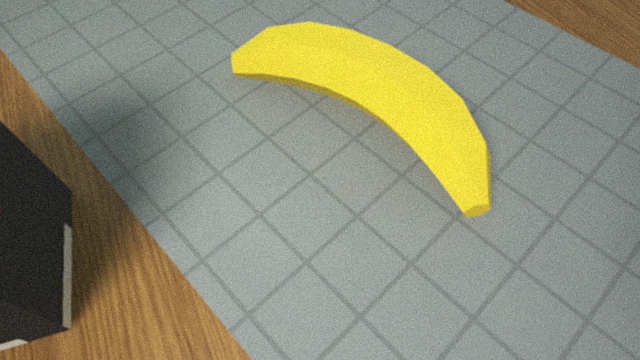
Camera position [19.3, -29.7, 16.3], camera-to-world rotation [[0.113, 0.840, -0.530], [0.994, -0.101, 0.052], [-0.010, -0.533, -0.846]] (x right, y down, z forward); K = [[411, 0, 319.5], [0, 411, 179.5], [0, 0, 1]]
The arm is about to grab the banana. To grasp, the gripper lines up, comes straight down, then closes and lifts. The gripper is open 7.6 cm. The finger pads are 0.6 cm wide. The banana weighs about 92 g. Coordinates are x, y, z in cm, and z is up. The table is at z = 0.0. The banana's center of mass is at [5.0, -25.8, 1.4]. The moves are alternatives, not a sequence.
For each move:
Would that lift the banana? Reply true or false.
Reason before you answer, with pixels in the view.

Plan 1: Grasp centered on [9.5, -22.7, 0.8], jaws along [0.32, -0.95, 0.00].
Open fingertips: [379, 197] and [519, 136]
Their height above the table: 0.8 cm
Way in: clear.
The fingers overlap it by 1.8 cm from their tips.
Width at the pads: 2.8 cm
Once gripped, the pads press on it about 5° from head-on.
Weight: about 92 g
Center of mass: [368, 89], 5.6 cm horizontally from the middle of where it's gripped
The pads can hold that.
Answer: true

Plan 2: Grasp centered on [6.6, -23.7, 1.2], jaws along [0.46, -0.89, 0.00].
Open fingertips: [353, 147] and [474, 80]
Their height above the table: 1.2 cm
Way in: clear.
The fingers overlap it by 1.8 cm from their tips.
Width at the pads: 3.4 cm
Once gripped, the pads press on it head-on.
Weight: about 92 g
Center of mass: [368, 89], 2.6 cm horizontally from the middle of where it's gripped
The pads can hold that.
Answer: true

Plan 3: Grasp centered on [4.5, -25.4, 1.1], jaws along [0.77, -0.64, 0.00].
Open fingertips: [334, 136] and [407, 44]
Their height above the table: 1.1 cm
Way in: clear.
The fingers overlap it by 2.0 cm from their tips.
Width at the pads: 3.5 cm
Once gripped, the pads press on it about 5° from head-on.
Weight: about 92 g
Center of mass: [368, 89], 0.7 cm horizontally from the middle of where it's gripped
The pads can hold that.
Answer: true
